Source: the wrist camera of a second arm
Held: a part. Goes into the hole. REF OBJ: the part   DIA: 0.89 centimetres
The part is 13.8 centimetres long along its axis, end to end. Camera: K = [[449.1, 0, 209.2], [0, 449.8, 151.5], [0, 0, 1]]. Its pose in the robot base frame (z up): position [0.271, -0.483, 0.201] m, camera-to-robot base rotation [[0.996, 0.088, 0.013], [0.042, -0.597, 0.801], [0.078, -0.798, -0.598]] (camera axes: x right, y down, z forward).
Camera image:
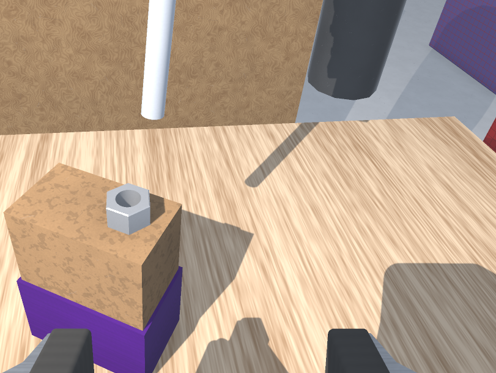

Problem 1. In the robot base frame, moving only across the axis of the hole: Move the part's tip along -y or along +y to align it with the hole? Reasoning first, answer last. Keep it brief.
Move right ≈ -9.5 mm, along [0.98, 0.17, 0.00]
Move to the far side ≈ -27.5 mm, along [-0.17, 0.98, 0.00]
y: -9.5 × 0.17 + -27.5 × 0.98 = -28.6 mm
Answer: -y
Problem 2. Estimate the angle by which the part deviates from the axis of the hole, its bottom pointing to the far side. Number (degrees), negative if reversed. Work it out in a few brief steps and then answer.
If it were straight, the part would be seen about 58° from end-on
It's seen about 62° from end-on
Its back end leans 62 - 58 = 4° to the far side, so its bottom points to the near side
Answer: -4
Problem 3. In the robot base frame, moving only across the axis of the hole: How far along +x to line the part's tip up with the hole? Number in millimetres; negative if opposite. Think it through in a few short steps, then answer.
Move right ≈ -9.5 mm, along [0.98, 0.17, 0.00]
Move to the far side ≈ -27.5 mm, along [-0.17, 0.98, 0.00]
x: -9.5 × 0.98 + -27.5 × -0.17 = -4.6 mm
Answer: -4.6
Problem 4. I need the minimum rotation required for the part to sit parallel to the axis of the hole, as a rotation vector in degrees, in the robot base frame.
[5, -4, 0]
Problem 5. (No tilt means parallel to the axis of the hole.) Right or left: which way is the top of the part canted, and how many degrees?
Right, 4 degrees
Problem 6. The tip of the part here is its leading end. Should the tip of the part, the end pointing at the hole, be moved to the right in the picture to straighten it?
Yes
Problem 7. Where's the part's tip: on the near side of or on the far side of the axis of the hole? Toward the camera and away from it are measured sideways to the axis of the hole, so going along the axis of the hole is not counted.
Far side
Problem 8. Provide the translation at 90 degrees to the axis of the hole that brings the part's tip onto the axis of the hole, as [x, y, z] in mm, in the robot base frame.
[-4.6, -28.7, 0.0]
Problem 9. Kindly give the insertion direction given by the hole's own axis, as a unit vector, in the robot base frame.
[0.00, 0.00, -1.00]
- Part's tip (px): (152, 114)
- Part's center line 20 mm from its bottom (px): (156, 65)
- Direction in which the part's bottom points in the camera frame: [-0.14, 0.84, 0.52]
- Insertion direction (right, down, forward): [-0.08, 0.80, 0.60]
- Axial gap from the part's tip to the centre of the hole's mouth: 18.2 mm
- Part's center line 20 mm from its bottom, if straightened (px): (152, 67)
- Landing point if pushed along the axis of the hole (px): (152, 151)
